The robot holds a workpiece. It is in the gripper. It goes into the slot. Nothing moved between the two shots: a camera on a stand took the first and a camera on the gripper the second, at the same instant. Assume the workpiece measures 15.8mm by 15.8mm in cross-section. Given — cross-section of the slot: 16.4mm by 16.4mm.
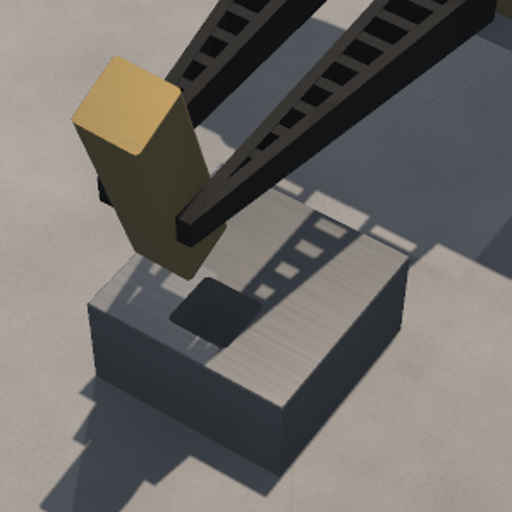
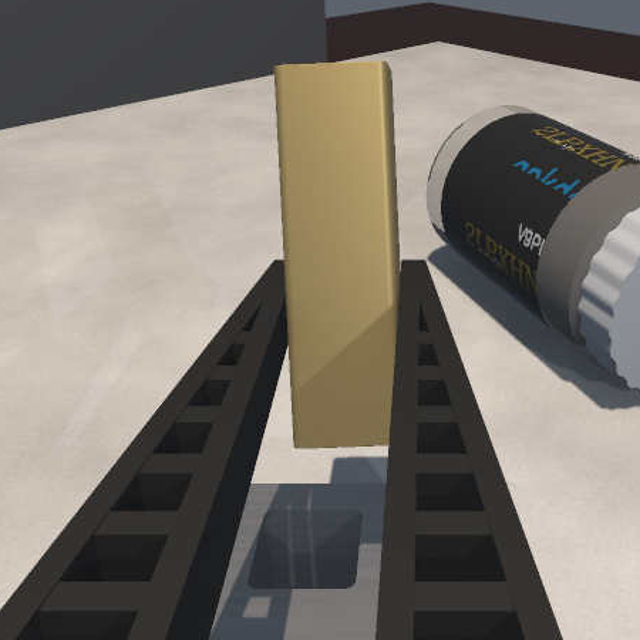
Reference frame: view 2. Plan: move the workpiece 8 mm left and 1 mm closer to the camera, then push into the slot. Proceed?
No. Swing the workpiece's back end 19 degrees closer to the camera, pivoting on its tip. Then make that move, and push it straight in.
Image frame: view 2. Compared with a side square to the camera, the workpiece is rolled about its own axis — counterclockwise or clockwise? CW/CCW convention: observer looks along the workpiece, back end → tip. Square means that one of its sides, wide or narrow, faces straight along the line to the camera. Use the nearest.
Clockwise
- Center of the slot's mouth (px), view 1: (215, 312)
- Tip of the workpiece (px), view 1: (180, 237)
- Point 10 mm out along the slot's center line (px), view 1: (215, 282)
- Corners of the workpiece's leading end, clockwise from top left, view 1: (170, 192), (229, 224), (190, 282), (131, 250)
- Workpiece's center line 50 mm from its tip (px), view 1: (130, 116)
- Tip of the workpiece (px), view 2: (353, 429)
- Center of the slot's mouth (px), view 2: (307, 546)
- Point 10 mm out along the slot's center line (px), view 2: (304, 497)
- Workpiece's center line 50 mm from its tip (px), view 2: (337, 96)
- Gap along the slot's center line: 21 mm
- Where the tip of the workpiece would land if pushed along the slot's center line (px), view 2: (357, 537)
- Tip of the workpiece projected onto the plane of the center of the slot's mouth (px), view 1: (183, 302)
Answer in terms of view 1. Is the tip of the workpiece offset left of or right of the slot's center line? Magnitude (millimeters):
Left, 7 mm
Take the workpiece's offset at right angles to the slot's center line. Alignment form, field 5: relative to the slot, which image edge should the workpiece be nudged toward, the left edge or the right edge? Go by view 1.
Right edge
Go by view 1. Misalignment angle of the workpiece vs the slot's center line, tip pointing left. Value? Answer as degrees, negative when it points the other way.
-9
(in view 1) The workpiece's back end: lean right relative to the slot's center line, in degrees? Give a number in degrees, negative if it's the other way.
-9
